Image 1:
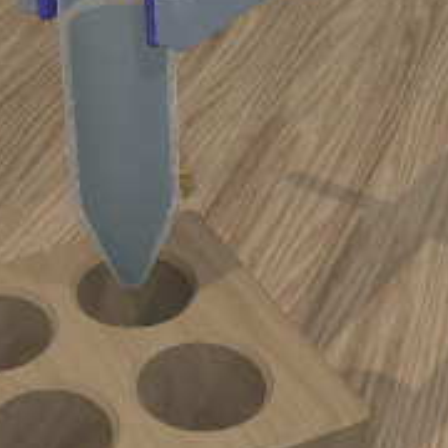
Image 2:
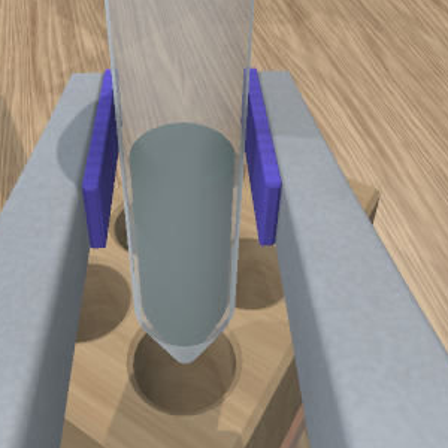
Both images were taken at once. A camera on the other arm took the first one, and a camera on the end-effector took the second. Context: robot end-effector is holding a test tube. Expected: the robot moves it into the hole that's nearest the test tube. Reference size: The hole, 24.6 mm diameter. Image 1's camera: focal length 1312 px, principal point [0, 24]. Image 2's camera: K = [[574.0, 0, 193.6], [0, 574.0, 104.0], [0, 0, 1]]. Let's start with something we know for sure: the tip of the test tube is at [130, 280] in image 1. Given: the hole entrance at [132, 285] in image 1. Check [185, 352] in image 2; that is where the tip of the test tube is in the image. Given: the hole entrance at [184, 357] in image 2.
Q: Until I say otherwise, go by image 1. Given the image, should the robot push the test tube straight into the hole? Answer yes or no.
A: Yes. It's lined up and straight, so slide it straight in.
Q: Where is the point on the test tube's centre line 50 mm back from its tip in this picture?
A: [119, 74]
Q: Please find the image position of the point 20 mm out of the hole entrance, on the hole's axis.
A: [128, 207]
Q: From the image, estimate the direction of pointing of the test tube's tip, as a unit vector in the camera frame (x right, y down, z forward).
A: [0.09, 0.89, 0.45]
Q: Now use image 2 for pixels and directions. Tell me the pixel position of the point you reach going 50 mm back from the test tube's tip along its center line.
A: [182, 198]
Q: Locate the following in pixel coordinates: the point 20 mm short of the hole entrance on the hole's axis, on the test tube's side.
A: [183, 304]
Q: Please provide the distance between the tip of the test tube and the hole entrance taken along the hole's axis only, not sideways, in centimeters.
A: 0.1 cm
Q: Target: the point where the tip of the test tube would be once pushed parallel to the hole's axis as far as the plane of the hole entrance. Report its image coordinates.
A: [185, 356]
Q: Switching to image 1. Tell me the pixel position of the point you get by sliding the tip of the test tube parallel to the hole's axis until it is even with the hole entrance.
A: [131, 285]
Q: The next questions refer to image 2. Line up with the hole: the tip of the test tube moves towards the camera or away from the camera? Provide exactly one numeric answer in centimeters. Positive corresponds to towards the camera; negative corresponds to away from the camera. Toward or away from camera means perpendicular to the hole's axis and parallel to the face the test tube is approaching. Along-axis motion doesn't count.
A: 0.0
